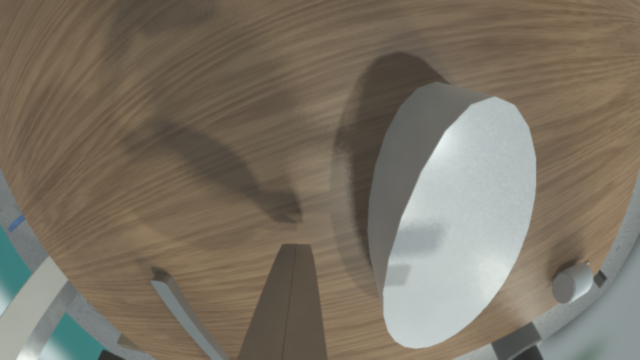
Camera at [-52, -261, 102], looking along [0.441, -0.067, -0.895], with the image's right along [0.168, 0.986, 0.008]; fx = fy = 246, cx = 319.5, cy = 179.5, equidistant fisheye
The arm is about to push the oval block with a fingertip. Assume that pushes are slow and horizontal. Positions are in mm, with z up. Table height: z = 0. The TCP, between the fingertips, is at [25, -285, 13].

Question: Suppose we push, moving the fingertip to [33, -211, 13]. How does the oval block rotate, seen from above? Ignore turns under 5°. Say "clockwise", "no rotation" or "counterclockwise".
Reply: no rotation

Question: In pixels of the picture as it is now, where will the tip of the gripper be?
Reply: [442, 234]

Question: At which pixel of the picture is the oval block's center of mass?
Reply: [442, 245]

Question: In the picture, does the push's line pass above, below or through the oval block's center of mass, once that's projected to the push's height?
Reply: Through it

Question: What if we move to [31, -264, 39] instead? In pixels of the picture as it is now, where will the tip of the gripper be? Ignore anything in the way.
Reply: [346, 291]
